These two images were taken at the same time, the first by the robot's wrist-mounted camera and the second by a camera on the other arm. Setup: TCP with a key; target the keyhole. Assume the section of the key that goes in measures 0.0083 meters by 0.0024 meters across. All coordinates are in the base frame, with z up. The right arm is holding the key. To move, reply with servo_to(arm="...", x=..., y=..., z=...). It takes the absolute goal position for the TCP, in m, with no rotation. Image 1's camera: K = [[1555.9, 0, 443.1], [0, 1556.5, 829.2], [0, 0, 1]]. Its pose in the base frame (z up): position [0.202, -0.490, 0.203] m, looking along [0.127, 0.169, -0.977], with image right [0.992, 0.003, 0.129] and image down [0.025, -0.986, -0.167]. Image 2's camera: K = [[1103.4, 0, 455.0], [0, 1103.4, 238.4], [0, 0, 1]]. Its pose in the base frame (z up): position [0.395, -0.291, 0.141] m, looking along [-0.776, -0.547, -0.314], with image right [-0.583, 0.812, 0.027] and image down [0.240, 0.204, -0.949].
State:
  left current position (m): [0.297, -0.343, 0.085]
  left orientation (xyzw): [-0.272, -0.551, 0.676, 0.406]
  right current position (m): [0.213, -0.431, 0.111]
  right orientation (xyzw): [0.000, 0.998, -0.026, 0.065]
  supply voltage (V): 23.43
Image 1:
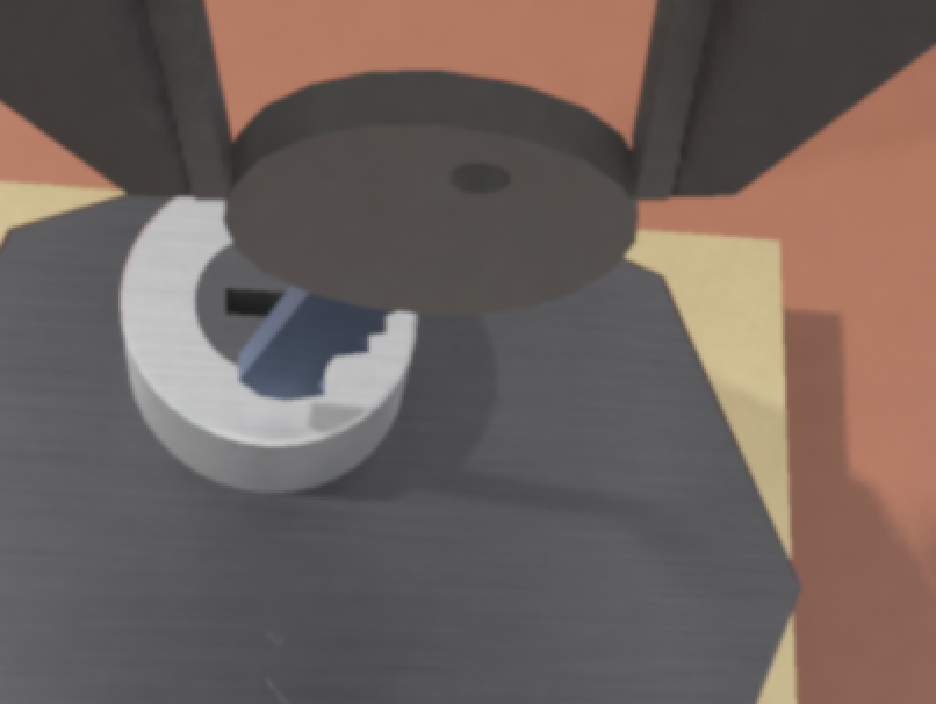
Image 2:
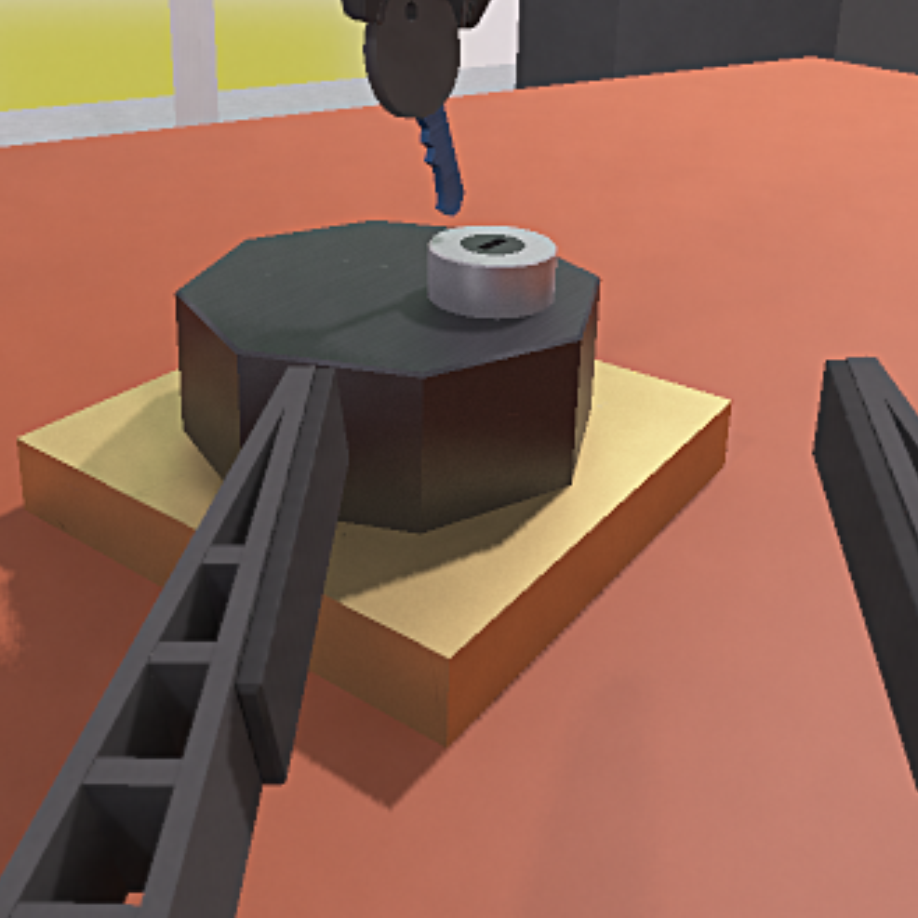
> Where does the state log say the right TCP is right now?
[0.213, -0.431, 0.111]
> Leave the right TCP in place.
servo_to(arm="right", x=0.213, y=-0.431, z=0.111)
